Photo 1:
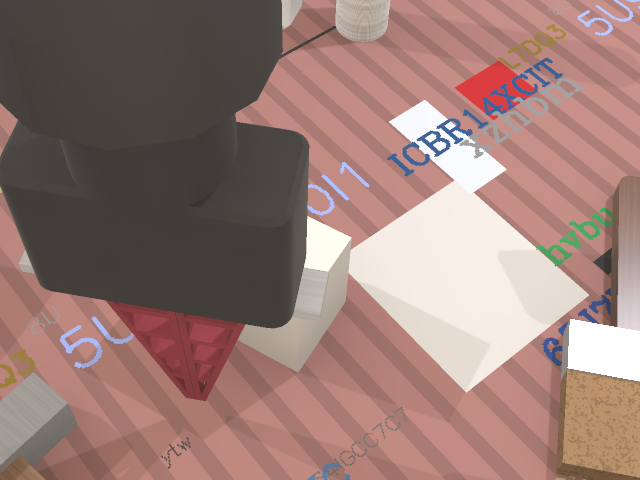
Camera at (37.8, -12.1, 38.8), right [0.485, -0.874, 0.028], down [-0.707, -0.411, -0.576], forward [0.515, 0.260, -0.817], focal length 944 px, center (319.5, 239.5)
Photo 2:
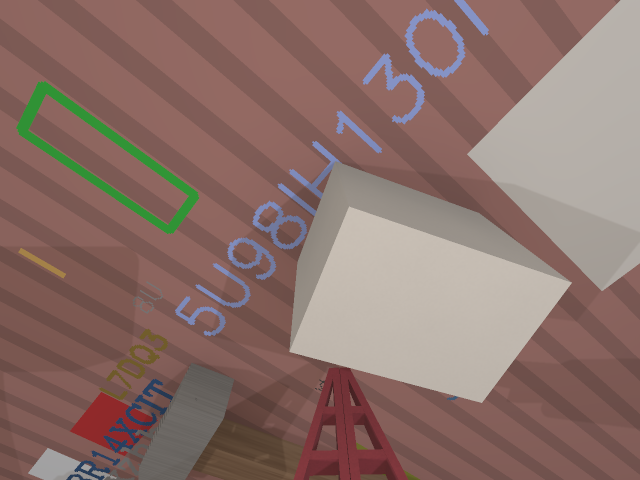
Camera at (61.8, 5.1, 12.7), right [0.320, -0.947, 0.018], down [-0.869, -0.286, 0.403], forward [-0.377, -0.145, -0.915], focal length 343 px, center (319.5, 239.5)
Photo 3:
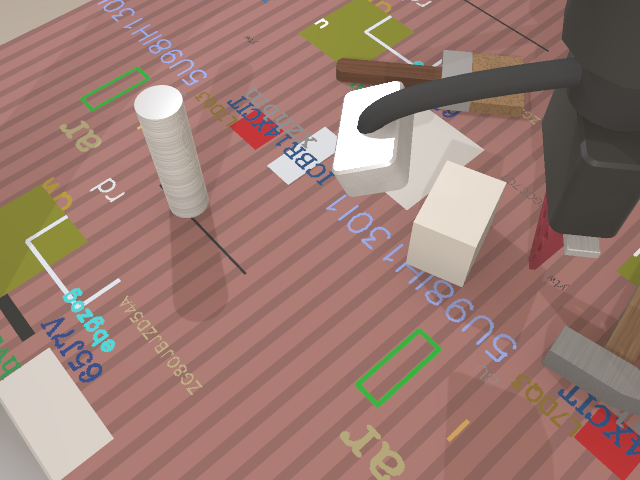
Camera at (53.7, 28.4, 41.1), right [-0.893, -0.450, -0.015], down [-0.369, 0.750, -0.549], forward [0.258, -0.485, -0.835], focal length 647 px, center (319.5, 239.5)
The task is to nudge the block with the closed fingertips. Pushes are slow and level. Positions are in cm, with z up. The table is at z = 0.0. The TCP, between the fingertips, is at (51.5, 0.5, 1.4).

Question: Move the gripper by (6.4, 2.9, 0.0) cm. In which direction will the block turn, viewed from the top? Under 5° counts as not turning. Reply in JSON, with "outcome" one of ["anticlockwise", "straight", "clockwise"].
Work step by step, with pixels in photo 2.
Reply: The push goes from (339, 371) to (324, 221).
In photo 2, it goes mostly up.
The center of mass is at (401, 269). Projected to the push's height, it's at (393, 253).
The push's line passes left of the center of mass.
Pushing up, left of the center of mass, turns it clockwise.
Answer: {"outcome": "clockwise"}
